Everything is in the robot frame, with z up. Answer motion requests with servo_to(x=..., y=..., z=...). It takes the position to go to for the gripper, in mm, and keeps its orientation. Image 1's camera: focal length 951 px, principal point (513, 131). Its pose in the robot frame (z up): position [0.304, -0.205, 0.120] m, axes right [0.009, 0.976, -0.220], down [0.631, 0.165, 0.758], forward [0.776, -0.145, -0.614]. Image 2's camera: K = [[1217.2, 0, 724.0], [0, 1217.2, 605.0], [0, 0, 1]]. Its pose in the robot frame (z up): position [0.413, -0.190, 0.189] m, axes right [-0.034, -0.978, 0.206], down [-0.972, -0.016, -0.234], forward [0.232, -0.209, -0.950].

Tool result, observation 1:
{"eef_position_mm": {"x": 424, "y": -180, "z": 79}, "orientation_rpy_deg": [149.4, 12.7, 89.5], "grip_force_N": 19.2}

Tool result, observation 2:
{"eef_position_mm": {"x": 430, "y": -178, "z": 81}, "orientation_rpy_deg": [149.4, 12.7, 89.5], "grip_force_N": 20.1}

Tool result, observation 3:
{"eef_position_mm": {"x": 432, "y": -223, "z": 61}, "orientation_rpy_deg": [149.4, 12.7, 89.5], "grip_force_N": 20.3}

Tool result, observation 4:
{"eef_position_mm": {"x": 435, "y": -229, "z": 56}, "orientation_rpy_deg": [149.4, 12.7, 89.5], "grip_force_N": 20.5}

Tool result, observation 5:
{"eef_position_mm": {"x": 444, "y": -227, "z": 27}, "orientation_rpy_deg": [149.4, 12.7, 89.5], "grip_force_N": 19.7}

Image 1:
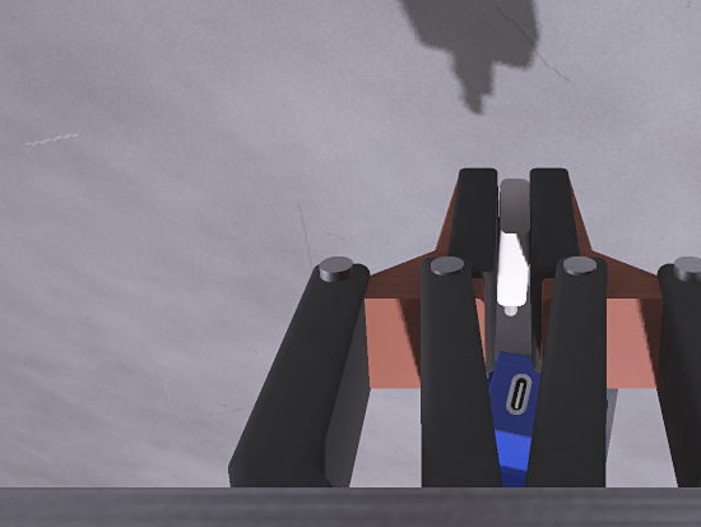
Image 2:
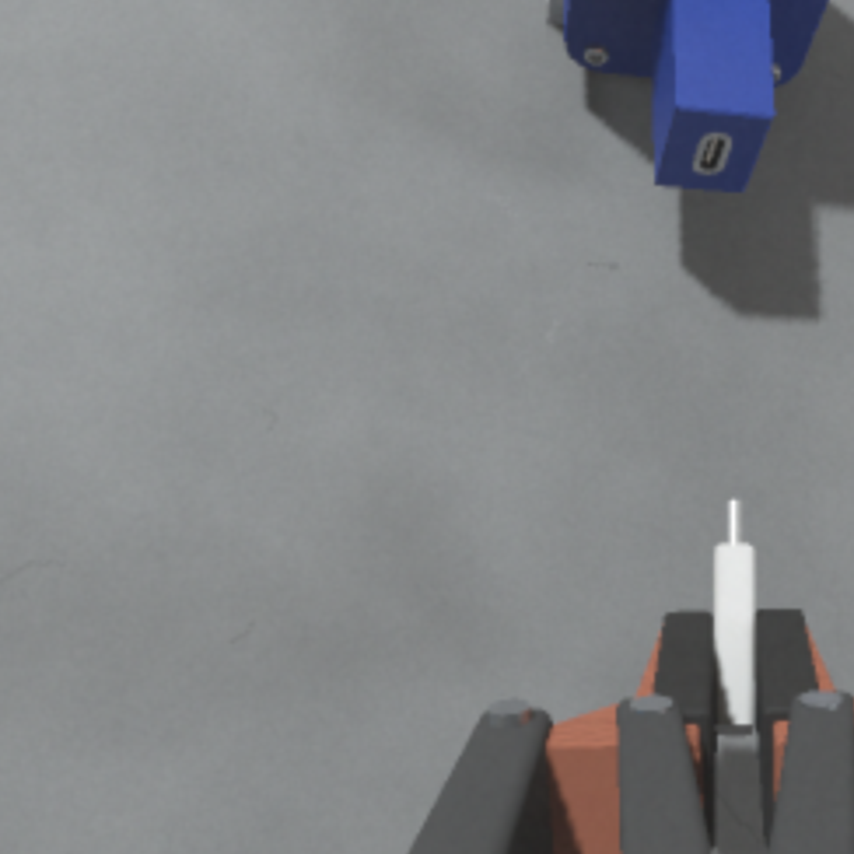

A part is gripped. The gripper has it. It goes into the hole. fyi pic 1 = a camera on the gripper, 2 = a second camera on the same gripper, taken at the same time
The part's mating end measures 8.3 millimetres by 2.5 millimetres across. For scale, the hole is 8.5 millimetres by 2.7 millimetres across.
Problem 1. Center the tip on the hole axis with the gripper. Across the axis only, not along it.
servo_to(x=444, y=-227, z=20)

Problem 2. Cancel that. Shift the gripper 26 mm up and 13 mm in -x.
servo_to(x=431, y=-227, z=53)

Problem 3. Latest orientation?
[149.4, 12.7, 89.5]
